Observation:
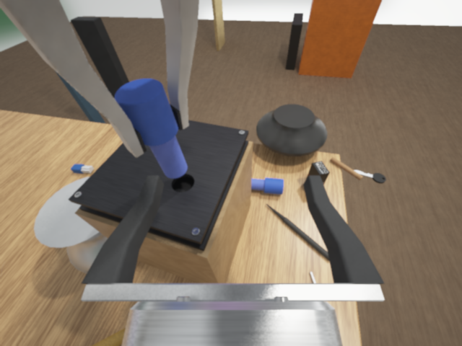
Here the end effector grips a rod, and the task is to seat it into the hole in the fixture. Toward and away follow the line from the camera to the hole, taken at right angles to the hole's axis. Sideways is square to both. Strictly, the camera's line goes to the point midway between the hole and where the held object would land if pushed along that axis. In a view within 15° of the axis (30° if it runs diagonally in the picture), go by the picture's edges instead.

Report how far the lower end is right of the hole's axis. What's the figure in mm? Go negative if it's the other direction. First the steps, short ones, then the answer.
Lower end at [176, 170], hole at [183, 182]
Gap along the axis ≈ 13.2 mm
Pushed straight in, it lands at [180, 181]
Its miss has a component of 1.5 px left
Scale that way ≈ 1.29 px/mm
Offset = 1.5 / 1.29 = 1.2 mm
Final answer: -1.2

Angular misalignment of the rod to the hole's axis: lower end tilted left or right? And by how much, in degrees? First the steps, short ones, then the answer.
Lower end at [176, 170]
50 mm back along its center line: [151, 117]
If it were straight, that would be at [154, 115]
The difference has a component of 3.5 px left
At about 1.83 px/mm, that's 3.5 / 1.83 = 1.9 mm
Its top leans asin(1.9 / 50) = 2° that way, so its lower end points right
Final answer: Right, 2°

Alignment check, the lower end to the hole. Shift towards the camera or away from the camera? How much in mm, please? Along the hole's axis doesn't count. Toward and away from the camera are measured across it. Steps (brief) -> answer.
Lower end at [176, 170], hole at [183, 182]
Gap along the axis ≈ 13.2 mm
Pushed straight in, it lands at [180, 181]
Its miss has a component of 2.3 px away from the camera
Scale that way ≈ 0.96 px/mm
Offset = 2.3 / 0.96 = 2.4 mm
Final answer: Towards, 2.4 mm

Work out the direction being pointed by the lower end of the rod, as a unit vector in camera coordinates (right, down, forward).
[0.06, 0.62, 0.78]

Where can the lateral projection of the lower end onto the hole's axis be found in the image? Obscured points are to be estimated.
[178, 172]
